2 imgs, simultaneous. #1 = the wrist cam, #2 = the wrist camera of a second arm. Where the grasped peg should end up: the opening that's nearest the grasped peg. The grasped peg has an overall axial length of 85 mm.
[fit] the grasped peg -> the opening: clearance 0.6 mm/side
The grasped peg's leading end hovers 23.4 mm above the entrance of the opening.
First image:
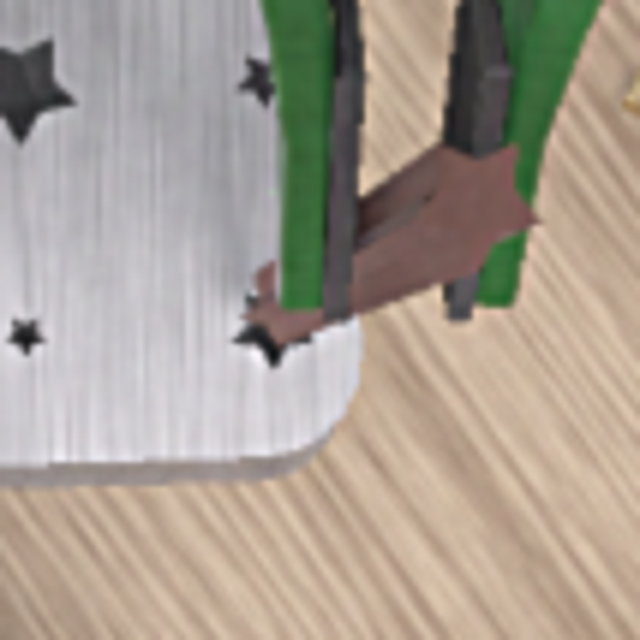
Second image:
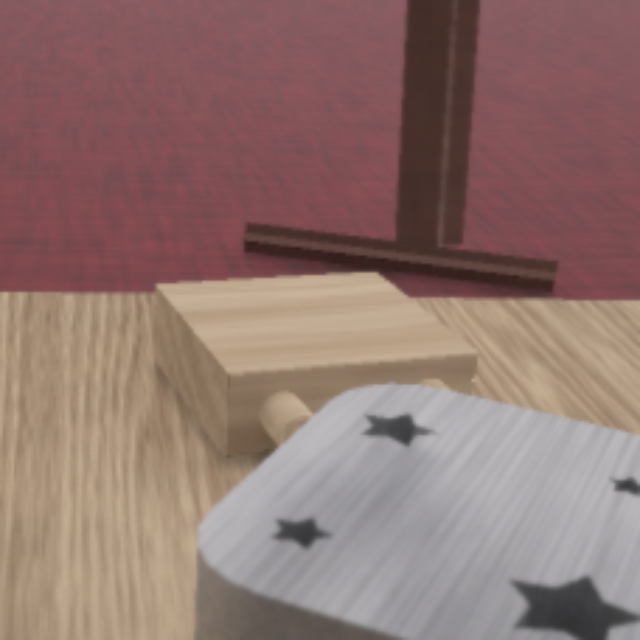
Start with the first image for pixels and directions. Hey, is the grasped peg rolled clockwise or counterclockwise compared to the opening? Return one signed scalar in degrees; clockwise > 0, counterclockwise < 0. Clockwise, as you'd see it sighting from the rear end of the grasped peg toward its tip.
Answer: 1

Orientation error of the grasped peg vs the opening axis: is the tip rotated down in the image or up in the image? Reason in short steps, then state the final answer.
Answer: Tip at (278, 306)
50 mm back along its center line: (366, 259)
If it were straight, that would be at (295, 196)
The difference has a component of 61.0 px down in the image
At about 12.25 px/mm, that's 61.0 / 12.25 = 5.0 mm
Its rear end leans asin(5.0 / 50) = 6° that way, so its tip points up in the image
Answer: up

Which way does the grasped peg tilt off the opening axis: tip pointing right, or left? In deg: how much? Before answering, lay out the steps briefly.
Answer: Tip at (278, 306)
50 mm back along its center line: (366, 259)
If it were straight, that would be at (295, 196)
The difference has a component of 71.3 px right
At about 12.48 px/mm, that's 71.3 / 12.48 = 5.7 mm
Its rear end leans asin(5.7 / 50) = 7° that way, so its tip points left
Answer: left, 7°
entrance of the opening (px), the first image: (272, 328)
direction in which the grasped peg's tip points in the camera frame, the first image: [-0.12, -0.05, 0.99]
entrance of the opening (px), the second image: (396, 428)
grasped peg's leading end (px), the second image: (425, 243)
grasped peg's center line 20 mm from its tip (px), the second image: (436, 58)
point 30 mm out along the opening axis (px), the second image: (428, 189)
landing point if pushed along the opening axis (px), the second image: (400, 424)
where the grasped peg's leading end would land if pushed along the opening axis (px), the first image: (272, 340)

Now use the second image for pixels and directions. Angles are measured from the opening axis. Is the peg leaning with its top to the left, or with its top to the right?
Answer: Top to the left

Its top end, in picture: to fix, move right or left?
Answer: right
